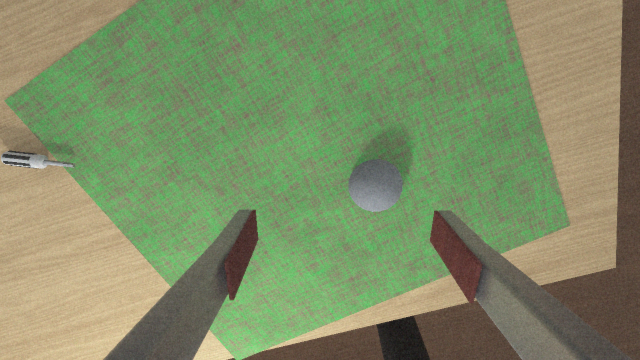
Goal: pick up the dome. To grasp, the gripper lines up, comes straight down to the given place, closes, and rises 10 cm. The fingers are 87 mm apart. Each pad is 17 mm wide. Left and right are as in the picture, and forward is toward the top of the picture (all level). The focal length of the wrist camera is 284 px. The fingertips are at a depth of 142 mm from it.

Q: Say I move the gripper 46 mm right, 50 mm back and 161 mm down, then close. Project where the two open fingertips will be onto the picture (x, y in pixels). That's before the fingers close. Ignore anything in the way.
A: (335, 192) and (414, 192)

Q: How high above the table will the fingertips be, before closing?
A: 9 mm

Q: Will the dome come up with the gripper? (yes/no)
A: yes
